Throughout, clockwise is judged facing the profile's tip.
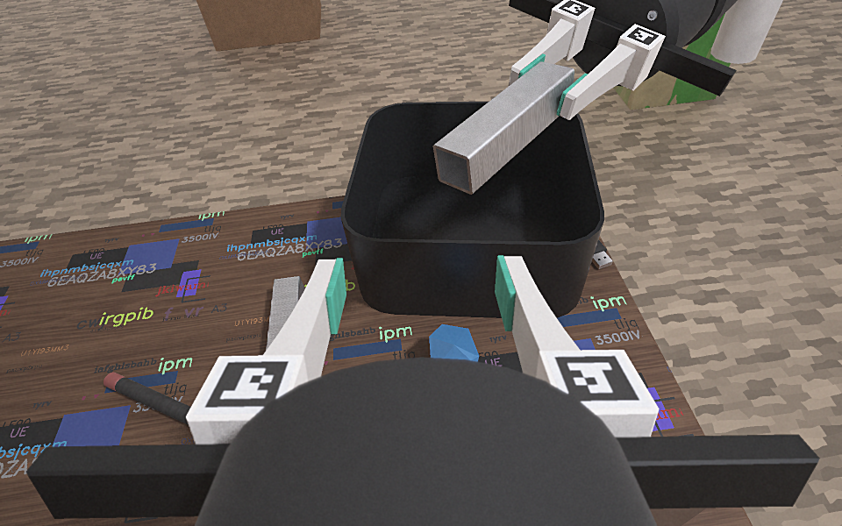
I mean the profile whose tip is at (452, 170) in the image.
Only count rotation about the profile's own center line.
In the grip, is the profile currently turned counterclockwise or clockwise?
Counterclockwise
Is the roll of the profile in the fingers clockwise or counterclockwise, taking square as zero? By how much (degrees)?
Counterclockwise, 13 degrees
